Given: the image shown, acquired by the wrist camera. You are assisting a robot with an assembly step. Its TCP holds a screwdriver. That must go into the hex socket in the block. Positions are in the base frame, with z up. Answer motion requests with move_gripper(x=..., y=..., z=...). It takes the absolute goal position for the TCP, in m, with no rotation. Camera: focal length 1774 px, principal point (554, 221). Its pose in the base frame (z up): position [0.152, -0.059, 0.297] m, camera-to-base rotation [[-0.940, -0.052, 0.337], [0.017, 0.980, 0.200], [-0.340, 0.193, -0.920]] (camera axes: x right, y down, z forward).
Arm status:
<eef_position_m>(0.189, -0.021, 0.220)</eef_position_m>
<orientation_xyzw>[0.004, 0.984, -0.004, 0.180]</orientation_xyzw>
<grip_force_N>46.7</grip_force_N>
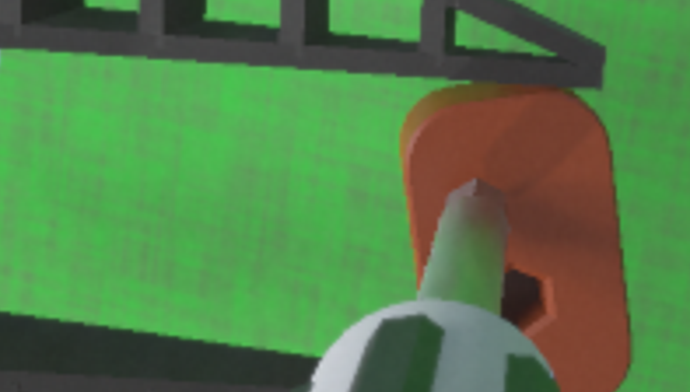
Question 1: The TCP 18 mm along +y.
move_gripper(x=0.189, y=-0.003, z=0.220)
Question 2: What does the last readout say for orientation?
[0.004, 0.984, -0.004, 0.180]
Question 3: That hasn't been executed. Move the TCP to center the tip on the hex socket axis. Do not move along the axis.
move_gripper(x=0.185, y=-0.010, z=0.218)
